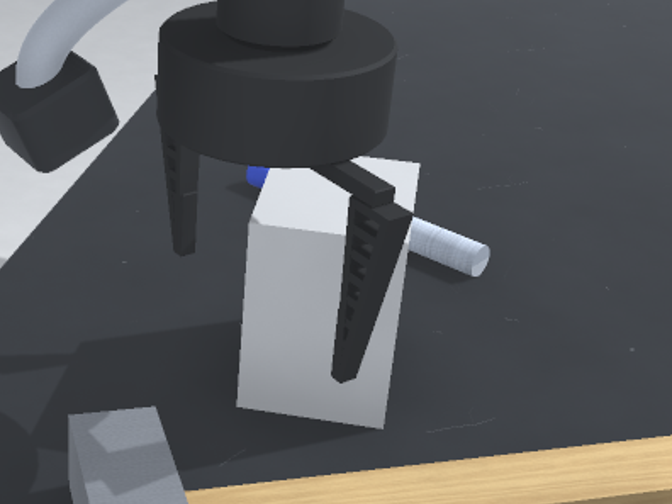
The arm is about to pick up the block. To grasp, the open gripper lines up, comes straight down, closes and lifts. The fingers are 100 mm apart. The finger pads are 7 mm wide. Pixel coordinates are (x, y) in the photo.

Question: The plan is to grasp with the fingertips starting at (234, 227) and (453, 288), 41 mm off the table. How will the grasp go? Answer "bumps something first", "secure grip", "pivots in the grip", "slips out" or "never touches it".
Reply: secure grip
